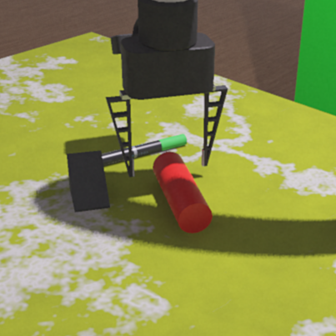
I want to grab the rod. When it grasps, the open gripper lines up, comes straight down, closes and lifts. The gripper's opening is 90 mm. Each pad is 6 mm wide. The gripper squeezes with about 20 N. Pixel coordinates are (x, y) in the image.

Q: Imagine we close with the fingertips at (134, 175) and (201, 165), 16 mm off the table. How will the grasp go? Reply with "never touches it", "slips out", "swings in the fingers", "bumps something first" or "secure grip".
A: secure grip
